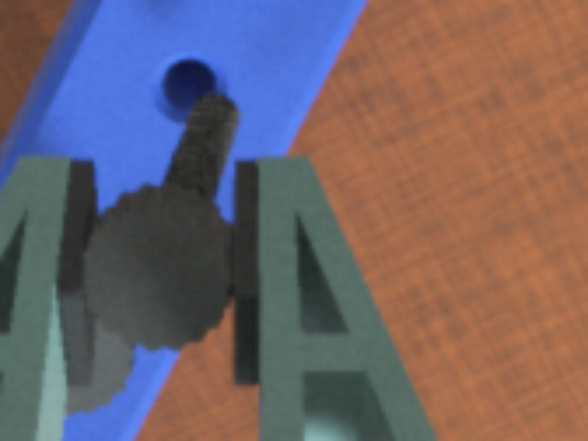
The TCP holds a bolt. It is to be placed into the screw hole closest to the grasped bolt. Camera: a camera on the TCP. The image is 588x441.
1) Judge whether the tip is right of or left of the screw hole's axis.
Right

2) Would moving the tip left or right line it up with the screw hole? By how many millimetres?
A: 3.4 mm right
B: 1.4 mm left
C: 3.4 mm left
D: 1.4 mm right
C

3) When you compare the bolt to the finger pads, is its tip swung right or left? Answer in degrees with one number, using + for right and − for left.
+7

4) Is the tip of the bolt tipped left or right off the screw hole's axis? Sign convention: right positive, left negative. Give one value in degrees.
+7
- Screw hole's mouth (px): [189, 88]
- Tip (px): [216, 114]
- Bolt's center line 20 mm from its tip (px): [189, 189]
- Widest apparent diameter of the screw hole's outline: 56 px
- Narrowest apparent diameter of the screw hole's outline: 53 px
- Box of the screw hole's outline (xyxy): [161, 61, 217, 115]
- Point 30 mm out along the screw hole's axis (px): [180, 197]
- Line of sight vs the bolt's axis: 24°
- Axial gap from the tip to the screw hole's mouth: 7.5 mm
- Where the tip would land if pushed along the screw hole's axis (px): [217, 91]
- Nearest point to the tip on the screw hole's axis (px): [187, 112]
